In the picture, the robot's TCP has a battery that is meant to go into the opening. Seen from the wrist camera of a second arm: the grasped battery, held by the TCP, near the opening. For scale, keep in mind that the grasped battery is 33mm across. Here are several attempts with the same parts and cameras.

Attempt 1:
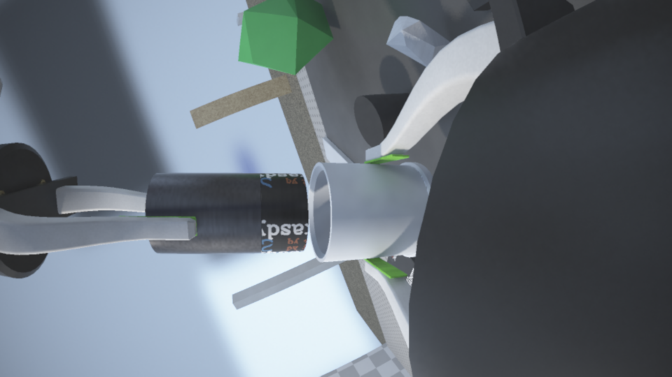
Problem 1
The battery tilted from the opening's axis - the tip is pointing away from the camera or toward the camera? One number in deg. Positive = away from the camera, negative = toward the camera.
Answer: 0
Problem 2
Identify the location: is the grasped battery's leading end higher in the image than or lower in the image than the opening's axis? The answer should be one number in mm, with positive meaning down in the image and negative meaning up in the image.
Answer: 0
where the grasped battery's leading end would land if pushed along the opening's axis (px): (317, 212)
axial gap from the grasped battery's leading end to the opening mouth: 7 mm

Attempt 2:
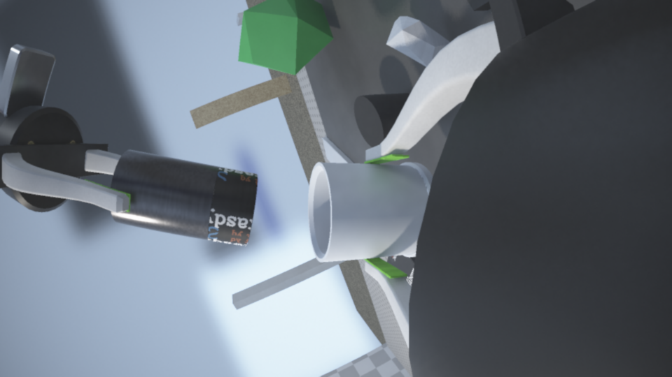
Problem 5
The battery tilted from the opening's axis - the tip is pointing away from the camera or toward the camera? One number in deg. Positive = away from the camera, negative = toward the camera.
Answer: 5
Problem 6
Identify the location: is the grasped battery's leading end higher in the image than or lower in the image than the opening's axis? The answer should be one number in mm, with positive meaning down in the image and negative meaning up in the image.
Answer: -2
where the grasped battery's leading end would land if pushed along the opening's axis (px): (311, 209)
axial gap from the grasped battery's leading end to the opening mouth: 28 mm

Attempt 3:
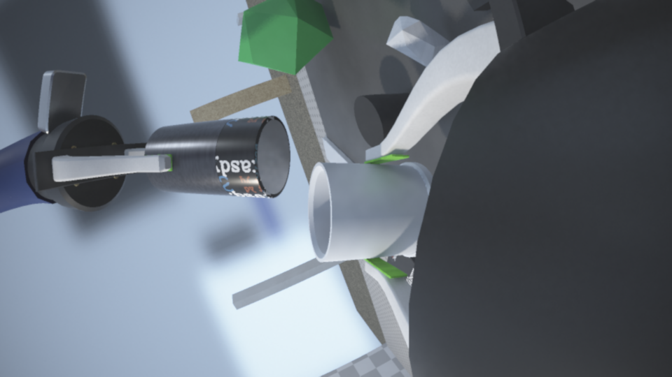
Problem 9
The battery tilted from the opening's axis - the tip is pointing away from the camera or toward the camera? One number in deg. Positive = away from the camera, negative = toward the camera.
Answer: -30
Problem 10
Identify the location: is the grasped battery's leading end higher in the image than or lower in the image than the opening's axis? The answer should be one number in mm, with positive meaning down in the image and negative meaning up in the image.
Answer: -23
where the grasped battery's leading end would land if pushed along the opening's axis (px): (320, 157)
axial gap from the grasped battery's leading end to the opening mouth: 19 mm

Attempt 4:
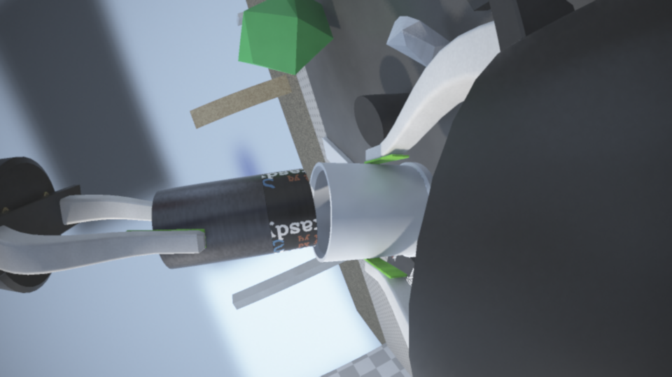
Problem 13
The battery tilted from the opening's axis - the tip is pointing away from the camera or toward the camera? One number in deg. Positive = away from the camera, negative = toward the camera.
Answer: -2
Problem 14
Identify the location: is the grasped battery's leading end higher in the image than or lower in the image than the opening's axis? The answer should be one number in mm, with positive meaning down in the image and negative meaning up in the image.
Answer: -2
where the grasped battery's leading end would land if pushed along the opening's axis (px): (318, 207)
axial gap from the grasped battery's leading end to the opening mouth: 5 mm

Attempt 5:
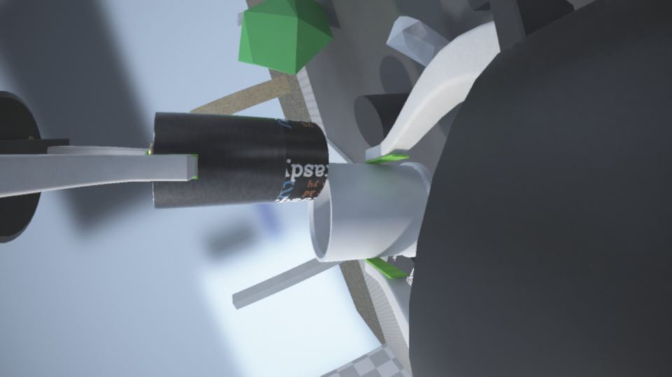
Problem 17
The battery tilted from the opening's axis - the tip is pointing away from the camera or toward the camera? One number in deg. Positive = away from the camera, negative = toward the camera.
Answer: 18
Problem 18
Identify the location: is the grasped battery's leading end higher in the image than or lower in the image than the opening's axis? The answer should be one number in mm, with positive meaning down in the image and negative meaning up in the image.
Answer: -21
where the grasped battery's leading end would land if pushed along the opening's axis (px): (319, 161)
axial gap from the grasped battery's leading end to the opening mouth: 5 mm

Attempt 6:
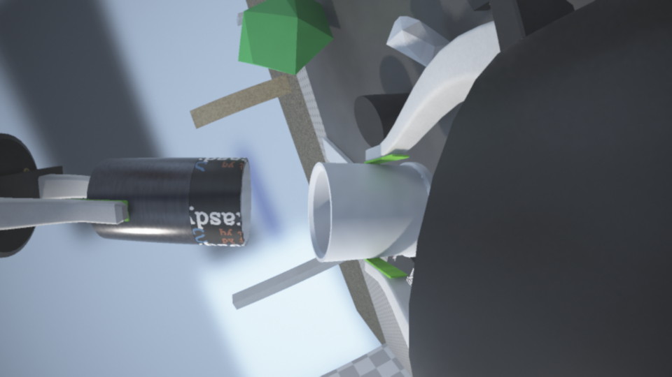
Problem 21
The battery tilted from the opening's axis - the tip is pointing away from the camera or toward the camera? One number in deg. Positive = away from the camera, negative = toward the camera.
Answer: -7
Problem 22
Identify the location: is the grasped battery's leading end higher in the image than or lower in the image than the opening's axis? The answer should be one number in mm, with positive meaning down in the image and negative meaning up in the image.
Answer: -4
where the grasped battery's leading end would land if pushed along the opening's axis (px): (324, 201)
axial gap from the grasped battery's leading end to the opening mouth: 30 mm

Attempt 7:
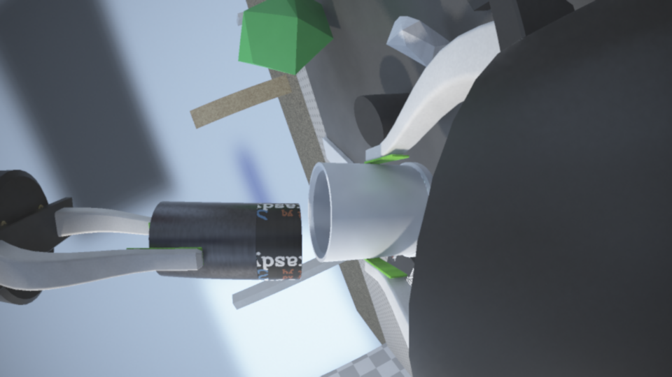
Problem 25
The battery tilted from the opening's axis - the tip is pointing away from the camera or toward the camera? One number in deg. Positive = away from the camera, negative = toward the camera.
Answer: -5
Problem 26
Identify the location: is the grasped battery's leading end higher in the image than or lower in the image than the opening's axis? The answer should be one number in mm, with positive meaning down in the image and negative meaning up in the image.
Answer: 12
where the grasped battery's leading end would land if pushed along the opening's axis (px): (317, 240)
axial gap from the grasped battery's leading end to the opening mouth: 8 mm

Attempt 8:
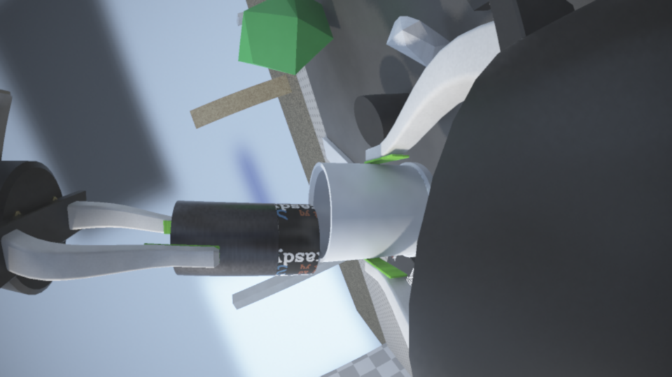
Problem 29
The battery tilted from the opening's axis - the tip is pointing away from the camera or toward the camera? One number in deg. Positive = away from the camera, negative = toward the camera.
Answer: 3
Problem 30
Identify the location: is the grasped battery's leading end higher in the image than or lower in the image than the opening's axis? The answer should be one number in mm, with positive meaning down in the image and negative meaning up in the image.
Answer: 12
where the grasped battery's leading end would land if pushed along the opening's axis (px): (312, 239)
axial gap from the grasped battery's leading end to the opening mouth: 1 mm
